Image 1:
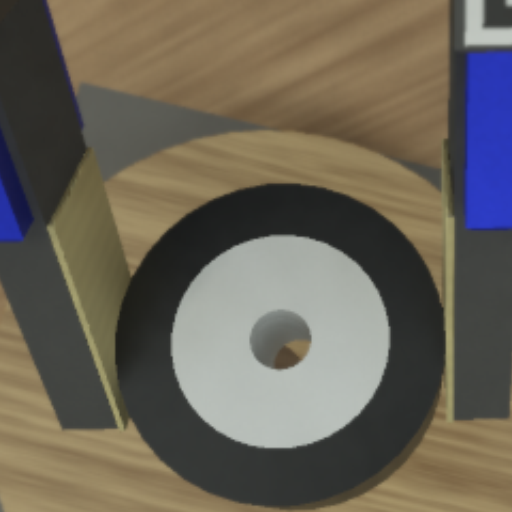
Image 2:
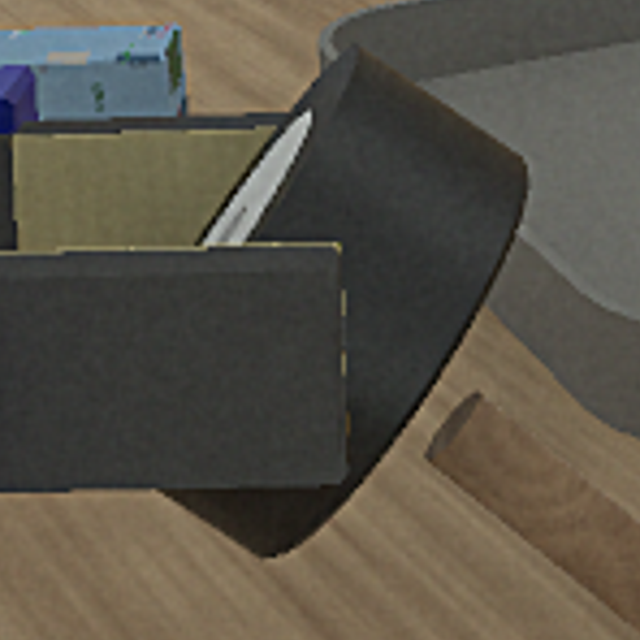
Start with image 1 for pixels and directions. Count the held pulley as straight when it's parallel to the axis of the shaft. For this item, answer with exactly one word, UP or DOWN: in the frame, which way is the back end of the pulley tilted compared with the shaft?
UP
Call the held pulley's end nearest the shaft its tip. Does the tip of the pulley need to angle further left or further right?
Further left
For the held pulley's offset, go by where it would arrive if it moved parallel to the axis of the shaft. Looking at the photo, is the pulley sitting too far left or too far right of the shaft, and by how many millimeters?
Too far right, 4.5 mm
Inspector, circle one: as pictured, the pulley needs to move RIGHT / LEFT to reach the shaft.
Left
